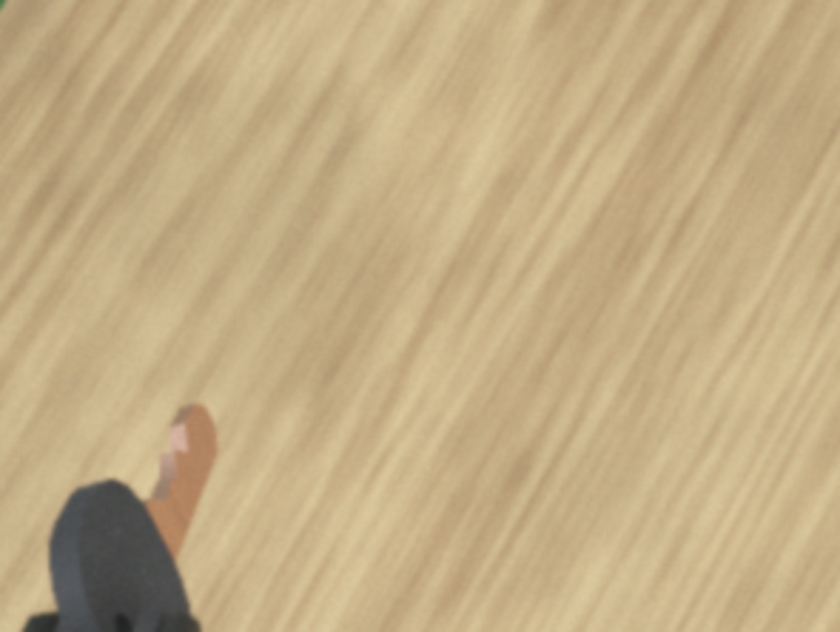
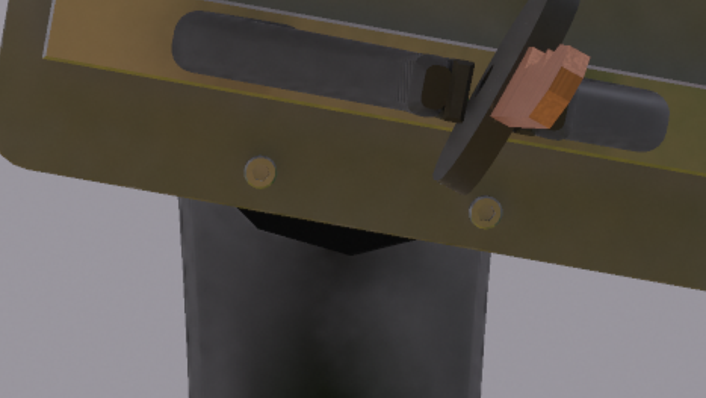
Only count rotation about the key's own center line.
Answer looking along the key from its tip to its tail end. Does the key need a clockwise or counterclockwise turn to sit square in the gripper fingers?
counterclockwise
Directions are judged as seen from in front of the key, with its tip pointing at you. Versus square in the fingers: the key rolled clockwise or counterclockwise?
clockwise
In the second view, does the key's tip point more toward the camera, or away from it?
toward
